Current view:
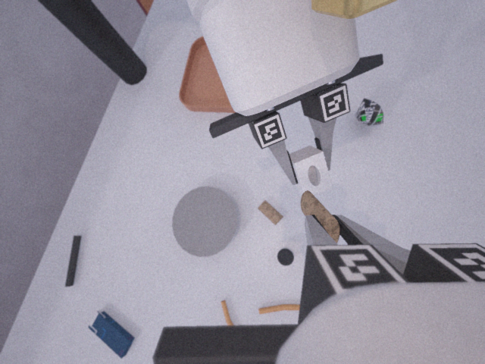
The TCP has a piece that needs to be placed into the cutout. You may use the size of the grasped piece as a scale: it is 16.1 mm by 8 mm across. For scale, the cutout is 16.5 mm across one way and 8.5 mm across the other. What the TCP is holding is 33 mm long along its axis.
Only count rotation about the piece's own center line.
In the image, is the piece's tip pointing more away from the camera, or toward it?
away

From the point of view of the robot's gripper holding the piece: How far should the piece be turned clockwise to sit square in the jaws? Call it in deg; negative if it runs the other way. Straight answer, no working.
+6.7
